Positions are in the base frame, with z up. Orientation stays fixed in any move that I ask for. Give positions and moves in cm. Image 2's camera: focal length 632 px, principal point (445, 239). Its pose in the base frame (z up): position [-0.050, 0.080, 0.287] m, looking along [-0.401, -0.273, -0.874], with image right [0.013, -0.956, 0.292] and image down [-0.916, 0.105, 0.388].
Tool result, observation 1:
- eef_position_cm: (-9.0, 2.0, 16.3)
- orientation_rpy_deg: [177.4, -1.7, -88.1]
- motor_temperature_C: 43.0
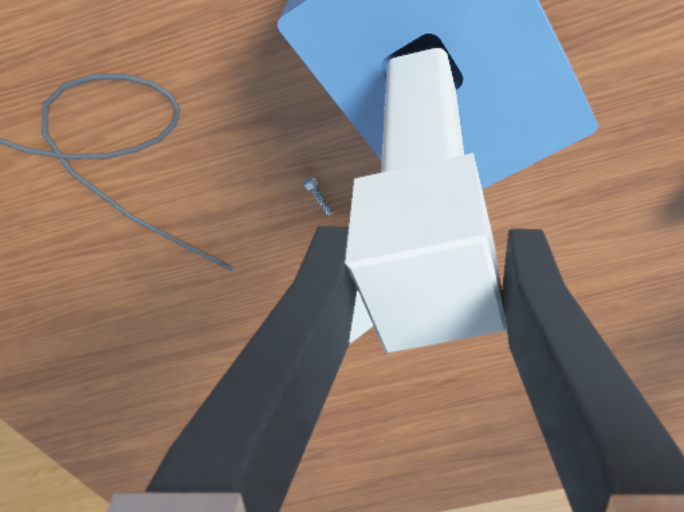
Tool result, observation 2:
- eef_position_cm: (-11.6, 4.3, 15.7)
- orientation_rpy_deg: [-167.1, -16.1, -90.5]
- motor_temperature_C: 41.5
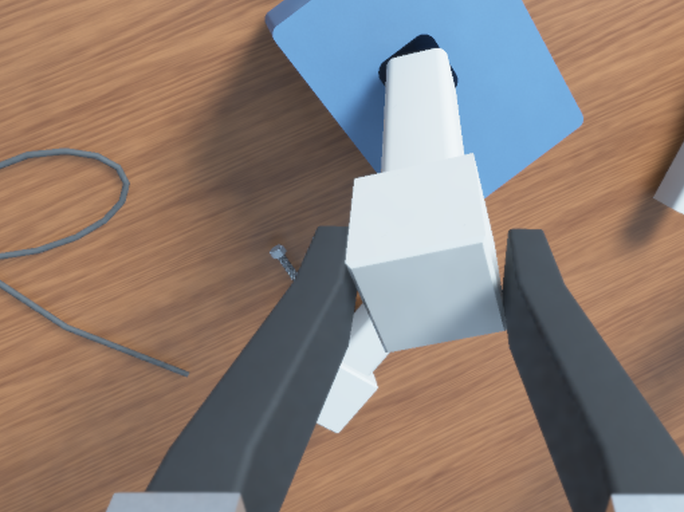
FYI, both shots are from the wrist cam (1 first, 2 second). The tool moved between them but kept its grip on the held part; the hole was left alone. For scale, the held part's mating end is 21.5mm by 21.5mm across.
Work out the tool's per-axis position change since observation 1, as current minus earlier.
(-2.6, 2.3, -0.6)

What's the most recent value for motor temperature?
41.5 C
